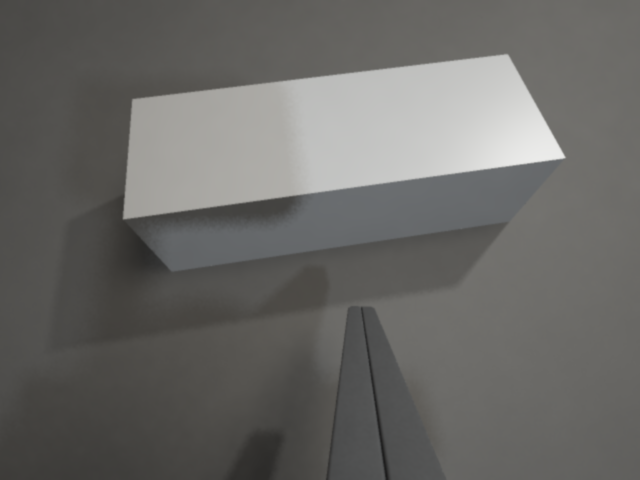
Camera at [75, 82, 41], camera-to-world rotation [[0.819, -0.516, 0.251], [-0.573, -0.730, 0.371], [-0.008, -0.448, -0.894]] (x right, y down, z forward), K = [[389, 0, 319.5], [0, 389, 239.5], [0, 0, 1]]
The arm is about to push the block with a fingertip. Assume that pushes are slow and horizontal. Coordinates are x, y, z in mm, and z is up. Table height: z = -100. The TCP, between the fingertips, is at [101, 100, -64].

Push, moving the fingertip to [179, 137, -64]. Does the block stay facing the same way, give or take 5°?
No
